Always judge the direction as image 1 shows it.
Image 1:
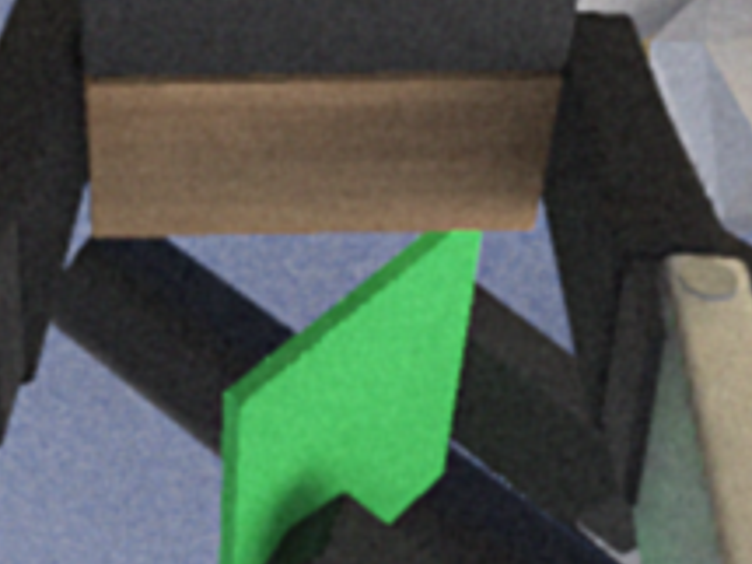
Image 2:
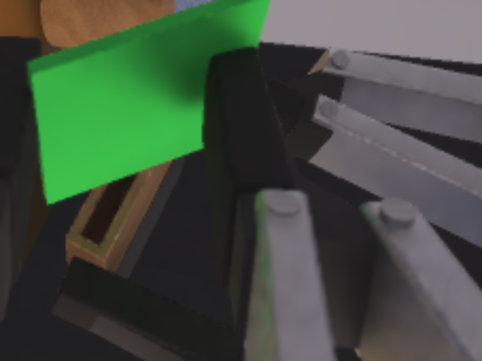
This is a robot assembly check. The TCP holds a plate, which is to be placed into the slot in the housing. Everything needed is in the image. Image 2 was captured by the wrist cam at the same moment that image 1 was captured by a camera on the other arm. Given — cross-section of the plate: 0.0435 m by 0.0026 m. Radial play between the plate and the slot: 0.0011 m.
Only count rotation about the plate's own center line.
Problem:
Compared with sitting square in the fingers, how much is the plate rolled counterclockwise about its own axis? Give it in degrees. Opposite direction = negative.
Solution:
-24
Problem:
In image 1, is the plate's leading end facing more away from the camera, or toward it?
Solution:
toward
